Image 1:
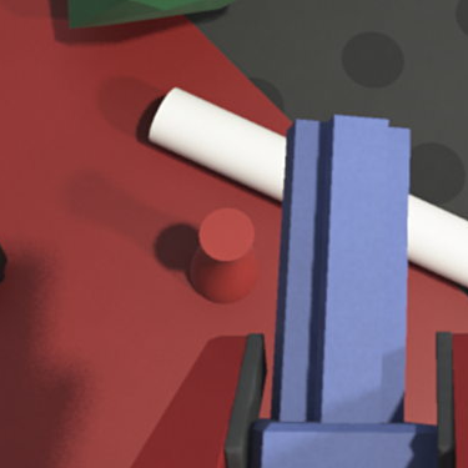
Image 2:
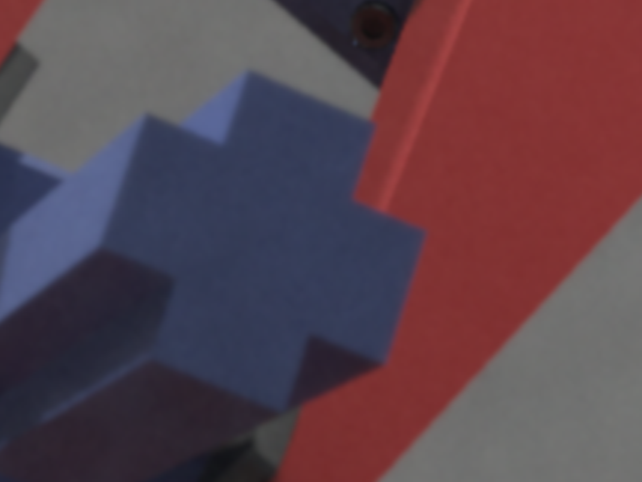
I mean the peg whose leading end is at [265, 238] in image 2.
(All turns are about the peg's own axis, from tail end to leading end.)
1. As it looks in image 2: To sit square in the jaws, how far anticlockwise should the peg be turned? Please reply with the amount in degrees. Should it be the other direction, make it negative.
-18
